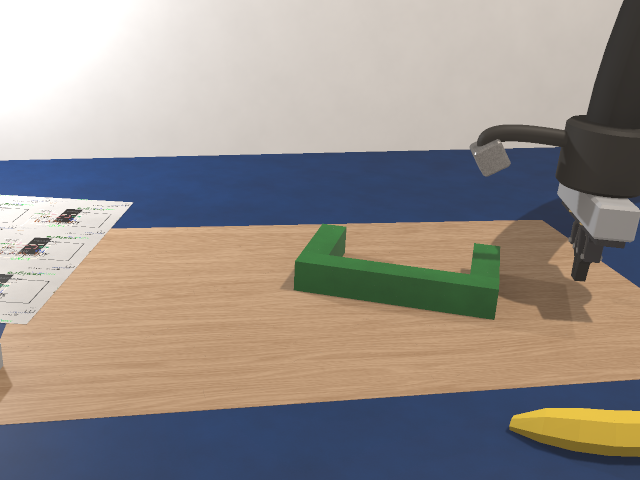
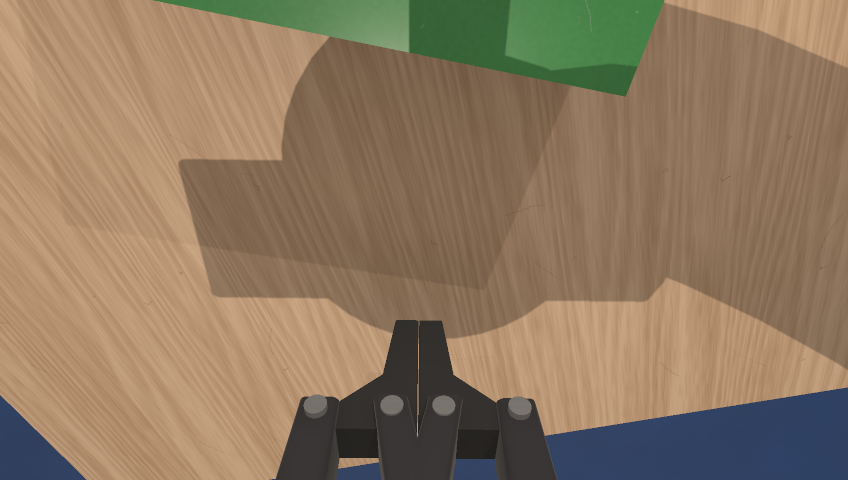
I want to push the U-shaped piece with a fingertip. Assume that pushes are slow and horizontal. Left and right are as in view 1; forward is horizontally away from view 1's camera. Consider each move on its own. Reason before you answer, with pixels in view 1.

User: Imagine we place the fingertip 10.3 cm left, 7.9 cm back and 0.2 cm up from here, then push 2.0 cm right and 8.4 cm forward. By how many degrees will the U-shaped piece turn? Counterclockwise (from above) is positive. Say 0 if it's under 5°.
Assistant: Center of mass: [398, 273]
Path: [478, 311] to [482, 269]
Looking along the push, its line passes 7.0 cm right of the center of mass.
Pushing on the right turns it counterclockwise.
Answer: 29

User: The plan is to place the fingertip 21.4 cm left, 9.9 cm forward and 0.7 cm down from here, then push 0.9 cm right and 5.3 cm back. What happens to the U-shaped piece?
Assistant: Center of mass: [398, 273]
Path: [331, 235] to [342, 255]
Looking along the push, its line passes 3.8 cm right of the center of mass.
Pushing on the right turns it counterclockwise.
Answer: It slides, and turns counterclockwise by about 10° (seen from above).

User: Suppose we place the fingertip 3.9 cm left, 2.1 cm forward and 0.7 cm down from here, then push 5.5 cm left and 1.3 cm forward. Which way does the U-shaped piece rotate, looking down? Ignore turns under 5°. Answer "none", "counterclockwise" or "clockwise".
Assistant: Center of mass: [398, 273]
Path: [526, 274] to [462, 265]
Looking along the push, its line passes 5.5 cm right of the center of mass.
Pushing on the right turns it counterclockwise.
Answer: counterclockwise
